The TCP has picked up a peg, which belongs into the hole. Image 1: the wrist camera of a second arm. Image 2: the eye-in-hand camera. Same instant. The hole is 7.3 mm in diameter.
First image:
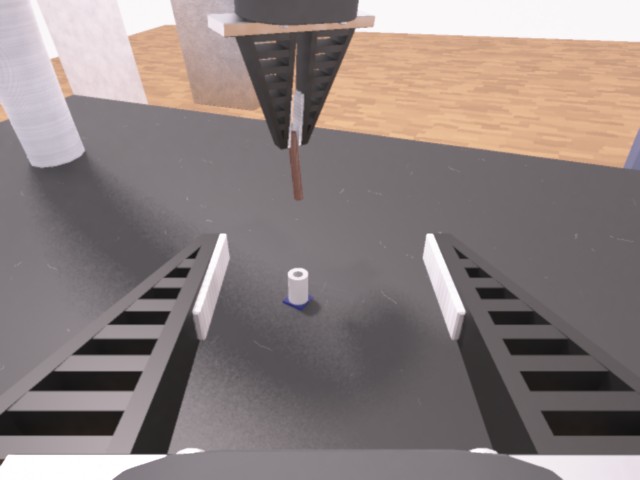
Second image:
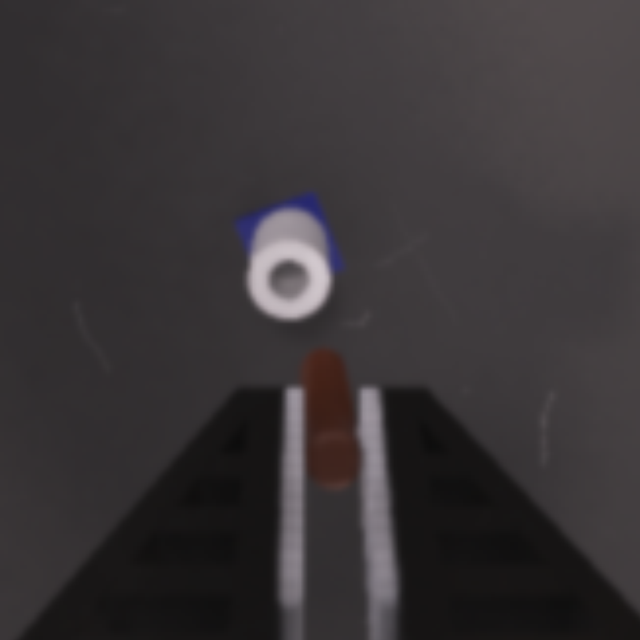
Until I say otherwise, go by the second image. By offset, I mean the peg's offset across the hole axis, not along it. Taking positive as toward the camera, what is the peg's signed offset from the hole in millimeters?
+5 mm
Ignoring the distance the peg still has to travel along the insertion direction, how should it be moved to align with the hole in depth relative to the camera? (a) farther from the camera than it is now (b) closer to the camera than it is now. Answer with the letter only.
a
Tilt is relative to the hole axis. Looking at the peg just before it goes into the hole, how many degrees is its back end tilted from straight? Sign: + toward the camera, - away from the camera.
+10.2°
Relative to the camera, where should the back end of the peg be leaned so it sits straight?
Away from the camera
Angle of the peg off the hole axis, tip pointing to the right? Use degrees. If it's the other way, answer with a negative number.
-0.4
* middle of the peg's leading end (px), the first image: (298, 199)
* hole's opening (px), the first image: (297, 273)
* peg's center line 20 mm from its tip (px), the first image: (295, 168)
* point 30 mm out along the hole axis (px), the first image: (297, 236)
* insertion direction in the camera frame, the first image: [-0.01, 0.85, 0.52]
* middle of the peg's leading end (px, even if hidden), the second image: (323, 369)
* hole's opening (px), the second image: (289, 280)
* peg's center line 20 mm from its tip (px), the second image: (327, 405)
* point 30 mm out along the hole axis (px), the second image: (287, 342)
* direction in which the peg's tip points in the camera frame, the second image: [-0.01, -0.25, 0.97]
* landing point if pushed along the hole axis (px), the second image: (318, 252)
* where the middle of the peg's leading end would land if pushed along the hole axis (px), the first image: (300, 268)
